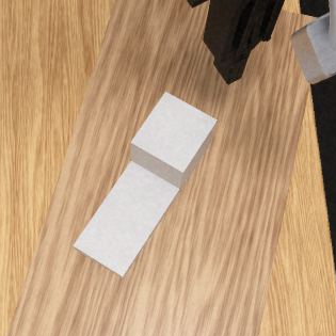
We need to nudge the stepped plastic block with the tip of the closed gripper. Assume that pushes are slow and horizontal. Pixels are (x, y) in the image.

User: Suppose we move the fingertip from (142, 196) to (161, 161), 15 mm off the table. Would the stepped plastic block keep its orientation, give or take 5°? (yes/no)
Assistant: yes

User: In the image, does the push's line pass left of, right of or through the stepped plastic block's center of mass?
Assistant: Through it

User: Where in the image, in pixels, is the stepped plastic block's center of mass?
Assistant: (159, 165)

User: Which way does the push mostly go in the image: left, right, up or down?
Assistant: up
